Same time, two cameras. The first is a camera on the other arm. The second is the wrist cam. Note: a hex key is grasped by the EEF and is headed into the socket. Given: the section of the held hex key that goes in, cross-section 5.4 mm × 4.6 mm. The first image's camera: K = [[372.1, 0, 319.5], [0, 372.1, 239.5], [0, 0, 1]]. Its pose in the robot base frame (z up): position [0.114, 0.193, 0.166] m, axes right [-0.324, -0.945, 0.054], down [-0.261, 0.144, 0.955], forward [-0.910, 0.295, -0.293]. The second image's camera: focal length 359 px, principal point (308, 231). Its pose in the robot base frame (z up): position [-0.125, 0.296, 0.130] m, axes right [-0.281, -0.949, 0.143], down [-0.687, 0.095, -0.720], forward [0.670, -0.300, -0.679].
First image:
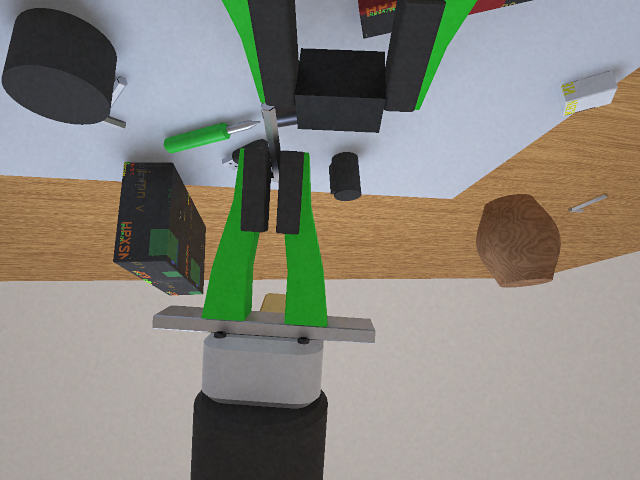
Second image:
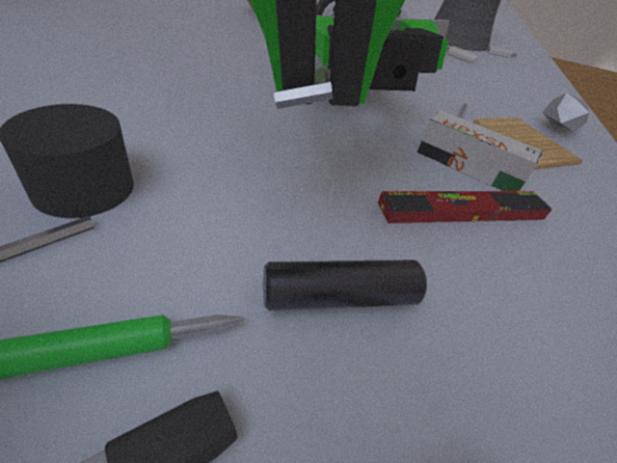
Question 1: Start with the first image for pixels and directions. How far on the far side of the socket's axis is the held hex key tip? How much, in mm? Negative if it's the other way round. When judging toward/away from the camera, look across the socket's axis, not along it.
4.5
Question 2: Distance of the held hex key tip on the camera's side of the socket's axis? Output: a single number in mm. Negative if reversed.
-4.5
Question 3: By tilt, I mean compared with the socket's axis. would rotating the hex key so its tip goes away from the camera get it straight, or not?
no
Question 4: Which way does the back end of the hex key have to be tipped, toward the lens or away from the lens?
Away from the lens
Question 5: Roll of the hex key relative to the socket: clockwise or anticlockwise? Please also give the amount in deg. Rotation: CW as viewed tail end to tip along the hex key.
Anticlockwise, 12 degrees
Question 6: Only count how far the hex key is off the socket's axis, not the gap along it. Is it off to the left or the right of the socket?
left
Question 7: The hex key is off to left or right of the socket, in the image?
Left
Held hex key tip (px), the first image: (267, 105)
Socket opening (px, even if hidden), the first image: (354, 106)
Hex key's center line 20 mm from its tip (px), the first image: (274, 145)
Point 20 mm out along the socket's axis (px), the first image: (350, 144)
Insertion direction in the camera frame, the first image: [0.00, -0.44, -0.90]
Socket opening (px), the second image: (399, 71)
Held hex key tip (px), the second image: (321, 73)
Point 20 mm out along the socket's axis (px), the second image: (410, 82)
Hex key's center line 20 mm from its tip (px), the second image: (321, 81)
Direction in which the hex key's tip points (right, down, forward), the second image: [0.02, -0.51, 0.86]
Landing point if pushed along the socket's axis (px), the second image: (320, 72)
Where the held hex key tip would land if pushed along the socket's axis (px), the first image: (266, 99)
